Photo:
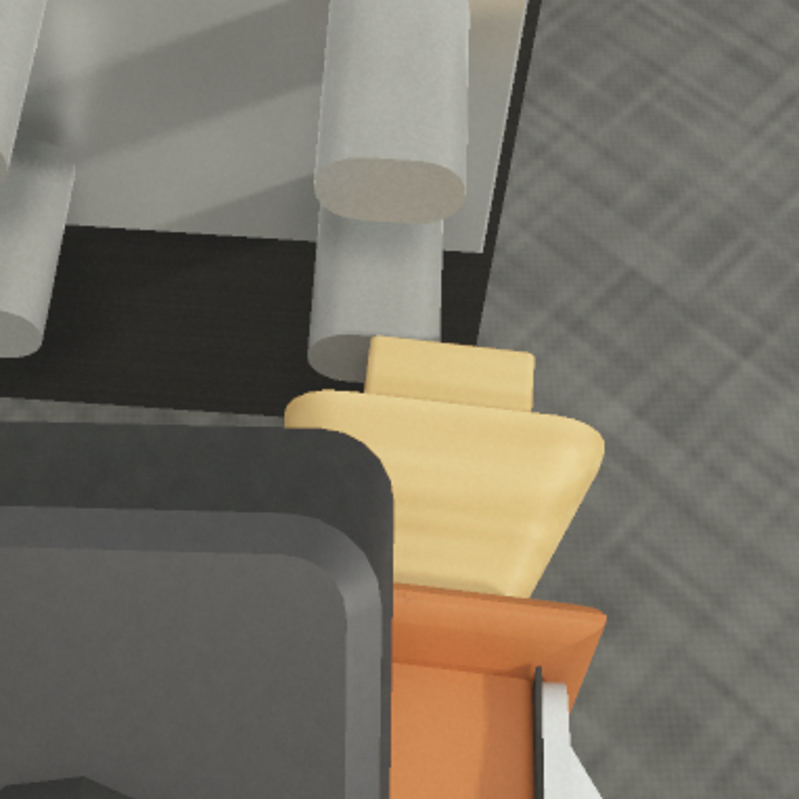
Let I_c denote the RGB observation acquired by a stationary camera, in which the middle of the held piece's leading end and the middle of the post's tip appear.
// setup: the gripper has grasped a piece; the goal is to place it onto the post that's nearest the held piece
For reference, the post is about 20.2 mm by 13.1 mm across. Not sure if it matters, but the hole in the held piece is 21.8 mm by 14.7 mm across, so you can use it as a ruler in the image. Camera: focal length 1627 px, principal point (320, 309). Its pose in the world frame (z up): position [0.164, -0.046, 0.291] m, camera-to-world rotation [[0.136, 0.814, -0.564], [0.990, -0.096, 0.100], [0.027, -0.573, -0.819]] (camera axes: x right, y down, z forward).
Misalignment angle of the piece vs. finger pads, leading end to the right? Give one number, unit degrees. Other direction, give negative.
3
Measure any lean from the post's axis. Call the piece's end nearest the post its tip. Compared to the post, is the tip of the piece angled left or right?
Right.
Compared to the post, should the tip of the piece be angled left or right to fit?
Left.
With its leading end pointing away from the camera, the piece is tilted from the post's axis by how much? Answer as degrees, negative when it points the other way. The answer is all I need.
0
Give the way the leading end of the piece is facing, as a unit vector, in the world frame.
[-0.97, 0.26, 0.00]
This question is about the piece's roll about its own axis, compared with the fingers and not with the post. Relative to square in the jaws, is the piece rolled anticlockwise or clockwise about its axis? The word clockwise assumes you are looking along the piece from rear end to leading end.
clockwise
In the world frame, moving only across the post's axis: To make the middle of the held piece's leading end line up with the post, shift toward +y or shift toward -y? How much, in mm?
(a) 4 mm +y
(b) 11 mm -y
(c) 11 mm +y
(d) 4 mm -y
b
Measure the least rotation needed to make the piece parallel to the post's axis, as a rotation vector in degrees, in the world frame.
[0, 0, 3]
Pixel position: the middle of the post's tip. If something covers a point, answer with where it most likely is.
(373, 360)
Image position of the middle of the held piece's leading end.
(448, 374)
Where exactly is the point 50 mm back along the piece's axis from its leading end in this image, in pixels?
(419, 686)
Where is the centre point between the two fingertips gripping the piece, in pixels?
(412, 683)
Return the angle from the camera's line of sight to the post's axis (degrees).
57°
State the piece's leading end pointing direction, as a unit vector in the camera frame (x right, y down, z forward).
[0.12, -0.81, 0.57]
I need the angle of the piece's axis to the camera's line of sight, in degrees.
57°
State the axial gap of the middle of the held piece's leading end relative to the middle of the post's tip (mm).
3 mm
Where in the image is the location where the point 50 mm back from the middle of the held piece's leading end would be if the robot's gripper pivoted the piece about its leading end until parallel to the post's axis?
(440, 688)
